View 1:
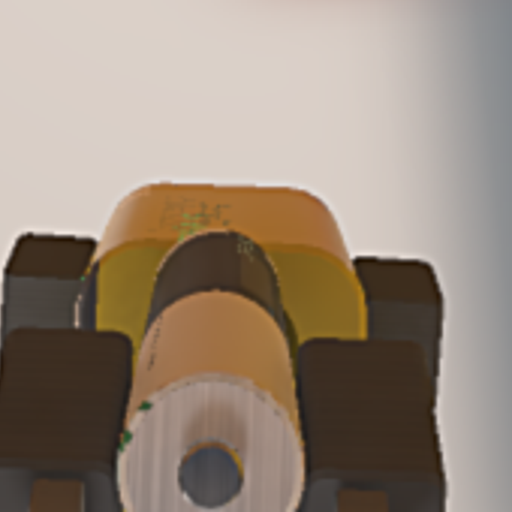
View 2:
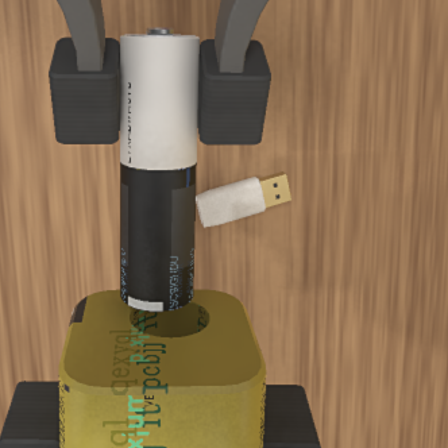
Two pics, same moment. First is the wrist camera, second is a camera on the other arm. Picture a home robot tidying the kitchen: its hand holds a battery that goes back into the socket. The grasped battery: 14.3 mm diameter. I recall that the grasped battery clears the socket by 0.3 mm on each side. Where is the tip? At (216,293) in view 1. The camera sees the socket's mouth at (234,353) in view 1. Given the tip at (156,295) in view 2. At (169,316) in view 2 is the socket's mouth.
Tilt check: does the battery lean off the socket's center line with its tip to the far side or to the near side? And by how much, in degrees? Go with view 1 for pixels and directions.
Near side, 0.1°
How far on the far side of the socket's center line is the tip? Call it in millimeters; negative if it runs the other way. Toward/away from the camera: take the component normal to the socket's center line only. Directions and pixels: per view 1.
-7
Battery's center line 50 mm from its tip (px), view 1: (210,470)
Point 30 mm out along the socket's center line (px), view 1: (235,456)
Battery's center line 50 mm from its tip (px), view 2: (160,35)
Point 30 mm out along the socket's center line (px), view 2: (172,157)
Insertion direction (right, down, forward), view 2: [-0.01, 0.98, 0.18]
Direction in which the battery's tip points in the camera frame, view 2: [-0.02, 0.98, 0.18]
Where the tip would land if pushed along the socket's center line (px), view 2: (156,299)
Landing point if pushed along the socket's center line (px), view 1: (217,290)
